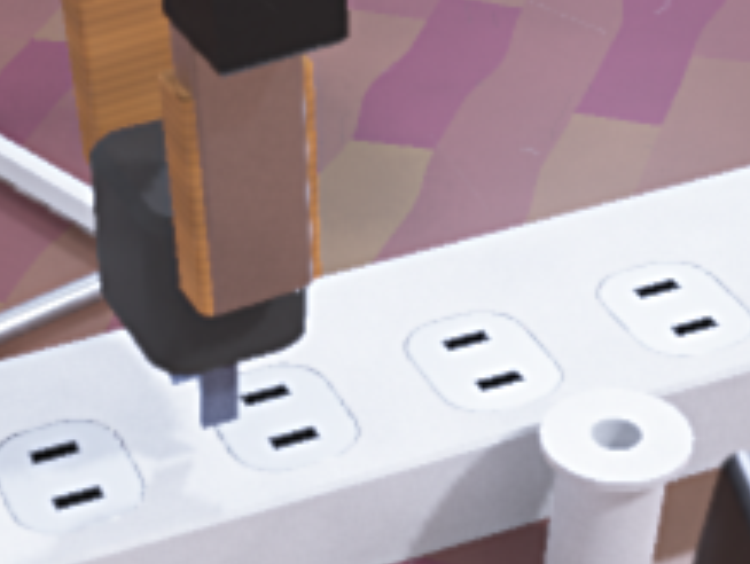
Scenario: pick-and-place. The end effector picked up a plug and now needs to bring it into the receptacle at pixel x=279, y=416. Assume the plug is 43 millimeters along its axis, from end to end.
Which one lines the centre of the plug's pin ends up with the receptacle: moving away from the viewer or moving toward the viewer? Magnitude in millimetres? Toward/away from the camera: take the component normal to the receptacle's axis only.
7.5 mm away

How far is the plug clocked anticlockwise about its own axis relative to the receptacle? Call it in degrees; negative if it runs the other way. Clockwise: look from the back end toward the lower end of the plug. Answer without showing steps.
2

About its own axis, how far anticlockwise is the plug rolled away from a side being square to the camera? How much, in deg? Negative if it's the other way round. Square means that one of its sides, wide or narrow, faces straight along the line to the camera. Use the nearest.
22

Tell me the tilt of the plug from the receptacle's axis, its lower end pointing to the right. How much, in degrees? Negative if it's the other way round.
-2

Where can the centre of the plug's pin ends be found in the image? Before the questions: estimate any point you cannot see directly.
(204, 401)

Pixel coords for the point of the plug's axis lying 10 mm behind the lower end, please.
(202, 349)

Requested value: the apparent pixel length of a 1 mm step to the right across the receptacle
6.0

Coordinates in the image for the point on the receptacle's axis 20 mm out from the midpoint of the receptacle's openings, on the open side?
(276, 316)

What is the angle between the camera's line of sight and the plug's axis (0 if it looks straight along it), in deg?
53

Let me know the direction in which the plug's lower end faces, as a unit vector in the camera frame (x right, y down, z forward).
[0.02, 0.70, 0.72]

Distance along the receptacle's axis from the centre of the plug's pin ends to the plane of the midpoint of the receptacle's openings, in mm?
9.5 mm

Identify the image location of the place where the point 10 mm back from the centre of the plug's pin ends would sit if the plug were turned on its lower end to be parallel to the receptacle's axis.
(200, 350)

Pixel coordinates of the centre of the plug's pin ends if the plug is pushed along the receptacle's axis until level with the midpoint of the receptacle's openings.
(207, 447)
